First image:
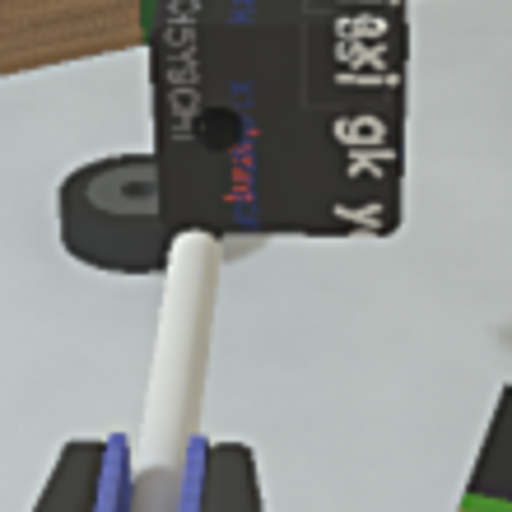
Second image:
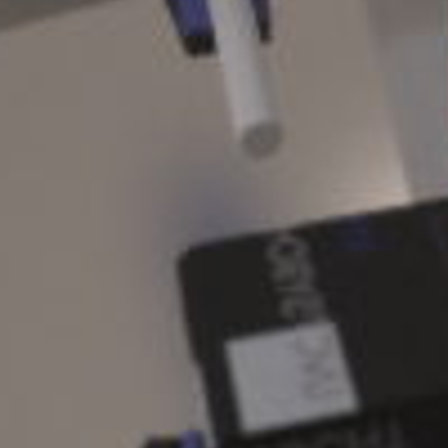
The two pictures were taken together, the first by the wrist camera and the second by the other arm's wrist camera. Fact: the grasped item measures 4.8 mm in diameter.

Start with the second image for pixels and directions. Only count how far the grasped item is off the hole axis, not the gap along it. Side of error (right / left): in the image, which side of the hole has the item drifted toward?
Left
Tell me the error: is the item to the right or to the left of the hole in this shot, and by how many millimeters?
To the left, 2.5 millimeters
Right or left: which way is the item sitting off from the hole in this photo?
left
